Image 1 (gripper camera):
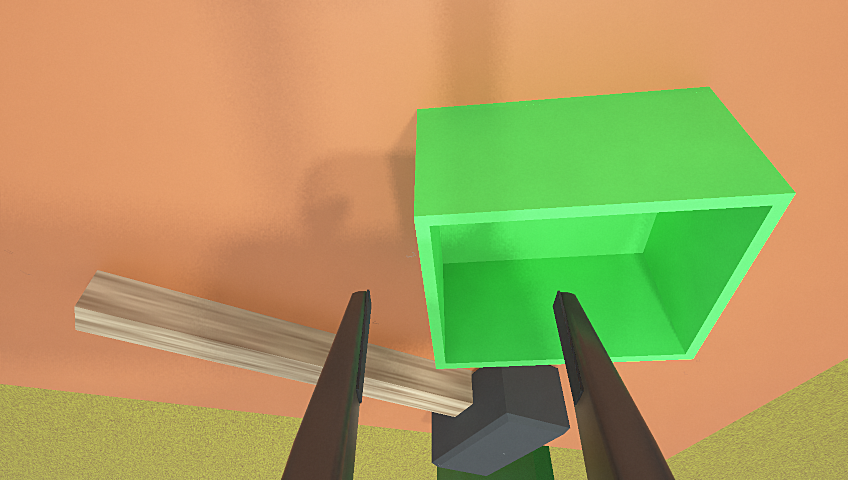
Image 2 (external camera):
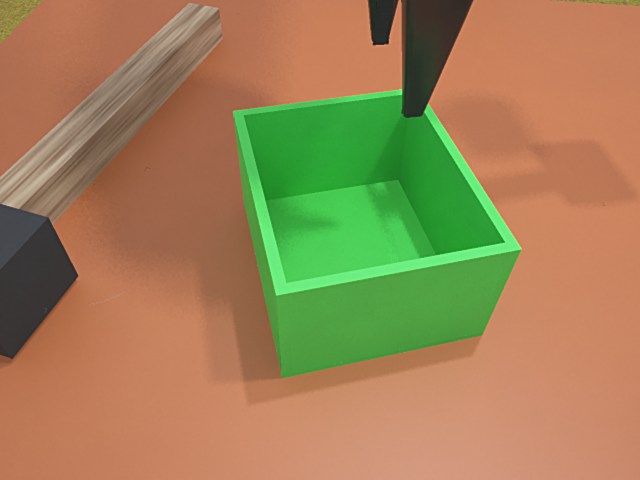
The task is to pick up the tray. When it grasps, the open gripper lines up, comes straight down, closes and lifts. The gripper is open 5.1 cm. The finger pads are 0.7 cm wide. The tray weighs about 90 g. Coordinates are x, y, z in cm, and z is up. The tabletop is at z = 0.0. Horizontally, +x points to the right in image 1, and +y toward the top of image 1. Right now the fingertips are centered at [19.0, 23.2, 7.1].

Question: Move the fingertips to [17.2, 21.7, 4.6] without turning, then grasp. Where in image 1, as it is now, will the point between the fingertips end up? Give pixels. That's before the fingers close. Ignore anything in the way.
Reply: [402, 264]

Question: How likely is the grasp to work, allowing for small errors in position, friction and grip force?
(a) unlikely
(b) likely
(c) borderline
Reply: b

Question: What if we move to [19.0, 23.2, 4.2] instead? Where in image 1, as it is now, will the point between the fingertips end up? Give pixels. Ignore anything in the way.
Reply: [458, 224]

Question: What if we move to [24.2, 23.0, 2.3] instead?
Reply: [605, 189]
